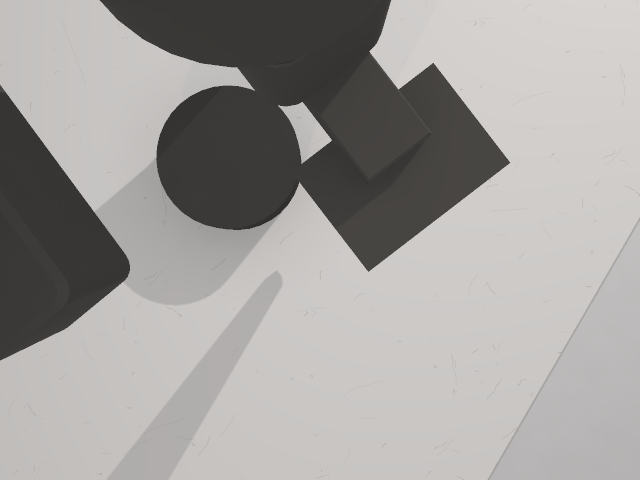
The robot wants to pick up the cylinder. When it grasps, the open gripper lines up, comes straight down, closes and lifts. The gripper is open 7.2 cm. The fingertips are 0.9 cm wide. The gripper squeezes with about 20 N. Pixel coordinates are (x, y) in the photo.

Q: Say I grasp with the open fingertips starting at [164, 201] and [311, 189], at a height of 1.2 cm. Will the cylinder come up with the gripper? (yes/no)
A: yes
